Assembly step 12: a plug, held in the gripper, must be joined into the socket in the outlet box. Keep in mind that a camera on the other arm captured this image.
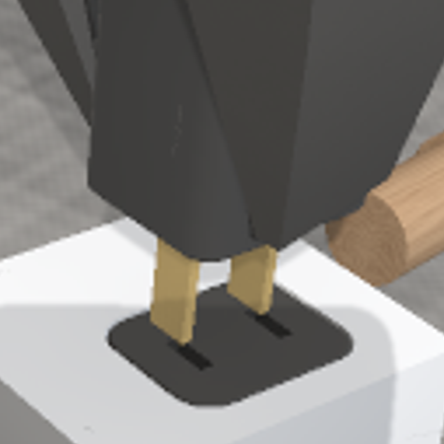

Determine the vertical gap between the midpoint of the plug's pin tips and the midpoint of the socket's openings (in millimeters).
1.4
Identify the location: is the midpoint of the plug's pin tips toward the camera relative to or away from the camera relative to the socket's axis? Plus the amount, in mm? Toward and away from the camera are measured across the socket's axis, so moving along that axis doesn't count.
1.9 mm away
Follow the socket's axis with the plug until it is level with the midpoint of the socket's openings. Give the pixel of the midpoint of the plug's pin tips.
(208, 327)
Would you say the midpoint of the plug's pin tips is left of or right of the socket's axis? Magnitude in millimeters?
2.7 mm left
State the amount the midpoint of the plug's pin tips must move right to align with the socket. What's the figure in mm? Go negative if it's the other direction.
2.7
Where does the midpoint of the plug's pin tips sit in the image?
(209, 318)
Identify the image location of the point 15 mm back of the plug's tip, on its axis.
(222, 212)
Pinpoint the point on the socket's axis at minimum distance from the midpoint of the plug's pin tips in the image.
(230, 328)
